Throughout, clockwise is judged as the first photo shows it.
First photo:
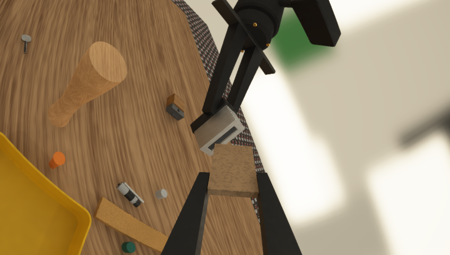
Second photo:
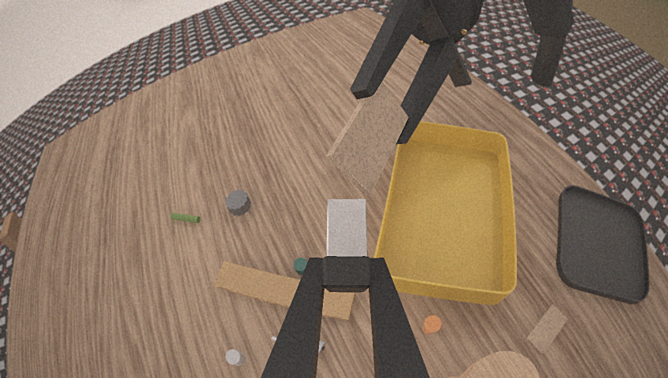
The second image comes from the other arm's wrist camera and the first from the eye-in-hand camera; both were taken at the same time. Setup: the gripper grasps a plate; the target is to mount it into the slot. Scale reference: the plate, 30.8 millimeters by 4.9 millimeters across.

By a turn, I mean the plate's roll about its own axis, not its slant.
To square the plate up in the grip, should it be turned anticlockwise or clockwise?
anticlockwise
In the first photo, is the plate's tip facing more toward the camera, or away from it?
away
